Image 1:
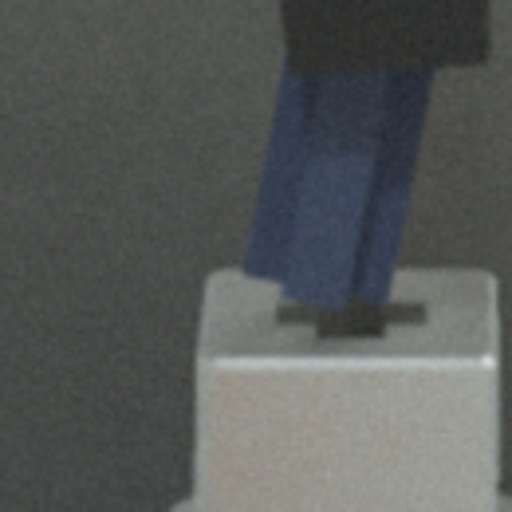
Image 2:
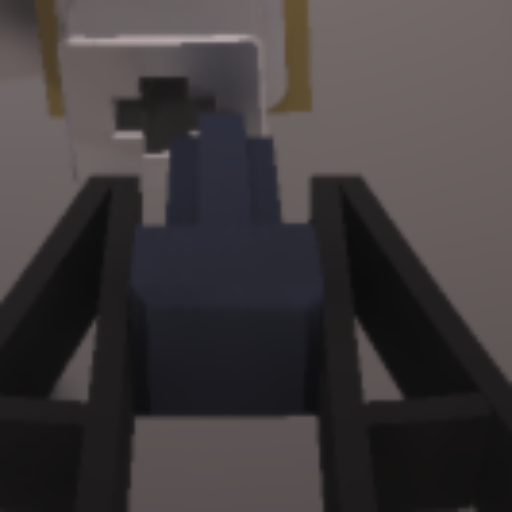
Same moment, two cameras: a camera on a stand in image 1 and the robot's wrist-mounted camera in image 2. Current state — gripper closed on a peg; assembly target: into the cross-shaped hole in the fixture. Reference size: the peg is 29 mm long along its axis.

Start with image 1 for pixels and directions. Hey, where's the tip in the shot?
(317, 279)
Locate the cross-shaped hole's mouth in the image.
(349, 313)
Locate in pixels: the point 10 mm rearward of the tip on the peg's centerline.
(352, 100)
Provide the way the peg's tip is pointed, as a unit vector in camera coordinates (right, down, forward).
[-0.20, 0.97, 0.13]
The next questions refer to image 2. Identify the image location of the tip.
(221, 154)
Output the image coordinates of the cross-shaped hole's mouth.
(165, 117)
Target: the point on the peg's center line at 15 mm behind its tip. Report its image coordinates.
(224, 248)
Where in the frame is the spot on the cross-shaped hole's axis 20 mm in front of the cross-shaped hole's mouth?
(154, 278)
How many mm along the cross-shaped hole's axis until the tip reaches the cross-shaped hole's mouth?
3.3 mm
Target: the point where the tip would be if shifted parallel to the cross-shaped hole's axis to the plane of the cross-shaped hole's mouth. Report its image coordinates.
(221, 131)
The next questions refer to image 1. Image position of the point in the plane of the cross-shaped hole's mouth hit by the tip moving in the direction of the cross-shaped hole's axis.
(317, 339)
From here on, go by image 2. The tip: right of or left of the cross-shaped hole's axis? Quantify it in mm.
4.5 mm right
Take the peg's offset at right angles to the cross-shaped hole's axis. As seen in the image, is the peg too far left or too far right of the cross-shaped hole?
Too far right
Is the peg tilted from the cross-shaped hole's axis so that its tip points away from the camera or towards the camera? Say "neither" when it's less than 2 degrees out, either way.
away
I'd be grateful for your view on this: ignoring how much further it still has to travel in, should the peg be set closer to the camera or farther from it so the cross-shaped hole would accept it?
closer
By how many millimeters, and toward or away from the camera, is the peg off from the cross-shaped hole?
1.3 mm away from the camera.
